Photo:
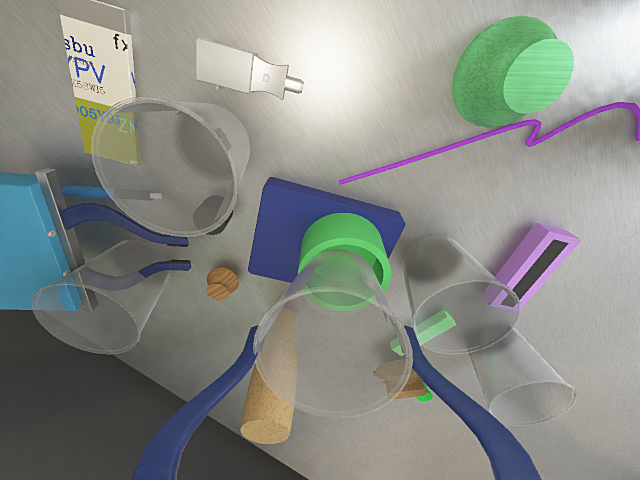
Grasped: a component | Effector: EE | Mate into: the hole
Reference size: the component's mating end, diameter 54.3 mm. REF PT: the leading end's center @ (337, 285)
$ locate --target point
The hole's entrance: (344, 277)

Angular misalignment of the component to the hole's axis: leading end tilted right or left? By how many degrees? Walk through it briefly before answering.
Leading end at (337, 285)
50 mm back along its center line: (333, 328)
If it were straight, that would be at (340, 344)
The difference has a component of 6.0 px left
At about 1.83 px/mm, that's 6.0 / 1.83 = 3.3 mm
Its rear end leans asin(3.3 / 50) = 4° that way, so its leading end points right
So: right, 4 deg
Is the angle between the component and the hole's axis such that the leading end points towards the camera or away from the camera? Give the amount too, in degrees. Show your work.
Leading end at (337, 285)
50 mm back along its center line: (333, 328)
If it were straight, that would be at (340, 344)
The difference has a component of 13.6 px towards the camera
At about 1.23 px/mm, that's 13.6 / 1.23 = 11.1 mm
Its rear end leans asin(11.1 / 50) = 13° that way, so its leading end points away from the camera
So: away, 13 deg
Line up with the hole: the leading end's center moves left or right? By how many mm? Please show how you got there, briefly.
Leading end at (337, 285), hole at (344, 277)
Gap along the axis ≈ 6.4 mm
Pushed straight in, it lands at (337, 279)
Its miss has a component of 7.0 px left
Scale that way ≈ 1.39 px/mm
Offset = 7.0 / 1.39 = 5.0 mm
So: right, 5.0 mm
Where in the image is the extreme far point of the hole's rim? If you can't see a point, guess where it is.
(345, 306)
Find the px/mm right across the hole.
1.4
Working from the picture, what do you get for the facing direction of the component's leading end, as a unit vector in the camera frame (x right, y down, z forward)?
[0.11, -0.34, 0.94]
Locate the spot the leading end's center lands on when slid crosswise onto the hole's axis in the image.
(344, 283)
